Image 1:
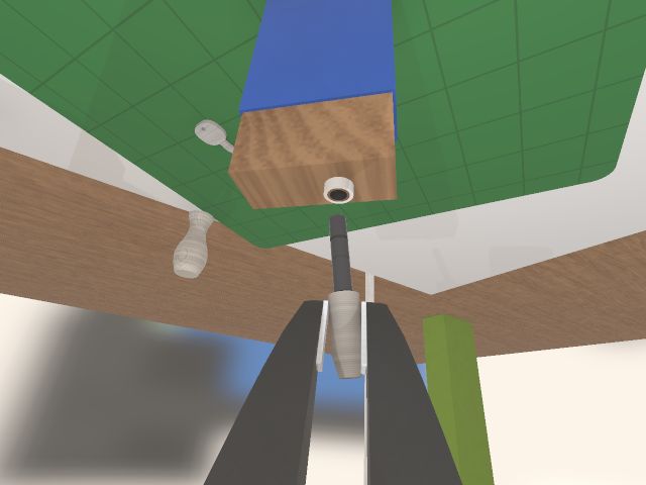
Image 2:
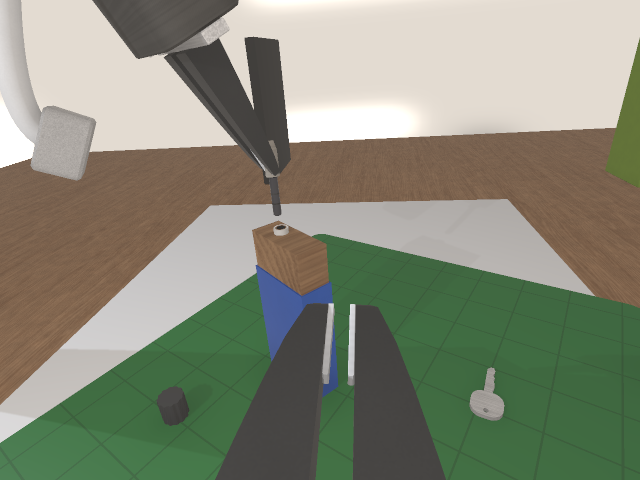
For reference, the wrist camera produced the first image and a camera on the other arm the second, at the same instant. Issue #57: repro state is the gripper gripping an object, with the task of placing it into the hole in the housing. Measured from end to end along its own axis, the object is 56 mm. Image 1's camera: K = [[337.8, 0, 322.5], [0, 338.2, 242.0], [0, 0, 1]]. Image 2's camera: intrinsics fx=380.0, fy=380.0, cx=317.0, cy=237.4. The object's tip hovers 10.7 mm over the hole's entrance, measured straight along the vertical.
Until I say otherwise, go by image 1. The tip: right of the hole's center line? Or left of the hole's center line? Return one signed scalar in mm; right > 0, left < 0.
0
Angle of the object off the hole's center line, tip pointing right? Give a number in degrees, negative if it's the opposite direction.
-7
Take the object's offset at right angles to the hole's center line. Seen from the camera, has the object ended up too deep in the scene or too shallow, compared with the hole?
Too shallow
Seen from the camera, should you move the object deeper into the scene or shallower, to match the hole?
Deeper
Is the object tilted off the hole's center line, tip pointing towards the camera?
Yes
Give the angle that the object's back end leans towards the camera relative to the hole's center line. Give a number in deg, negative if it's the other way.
-2
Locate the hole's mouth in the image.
(338, 195)
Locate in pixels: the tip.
(337, 216)
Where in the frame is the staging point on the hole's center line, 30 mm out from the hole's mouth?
(334, 265)
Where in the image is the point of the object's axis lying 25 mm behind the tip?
(342, 281)
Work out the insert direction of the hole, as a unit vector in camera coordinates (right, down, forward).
[0.06, -0.88, 0.46]
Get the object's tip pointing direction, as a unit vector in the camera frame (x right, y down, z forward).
[-0.05, -0.90, 0.43]
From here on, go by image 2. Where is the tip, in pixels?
(277, 215)
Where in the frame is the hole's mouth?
(280, 227)
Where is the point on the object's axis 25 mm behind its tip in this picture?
(273, 182)
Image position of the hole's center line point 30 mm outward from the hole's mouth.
(276, 190)
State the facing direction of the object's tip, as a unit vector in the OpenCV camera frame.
[0.09, 0.94, 0.32]
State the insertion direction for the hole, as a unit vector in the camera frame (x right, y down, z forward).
[0.07, 0.90, 0.43]
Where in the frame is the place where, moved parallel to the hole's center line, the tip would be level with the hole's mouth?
(279, 227)
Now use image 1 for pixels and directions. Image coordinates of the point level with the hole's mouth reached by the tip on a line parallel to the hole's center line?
(338, 193)
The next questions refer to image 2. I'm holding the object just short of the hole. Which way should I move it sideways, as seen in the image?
Right.
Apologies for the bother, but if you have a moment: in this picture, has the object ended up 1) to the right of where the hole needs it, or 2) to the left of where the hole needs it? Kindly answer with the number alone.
2
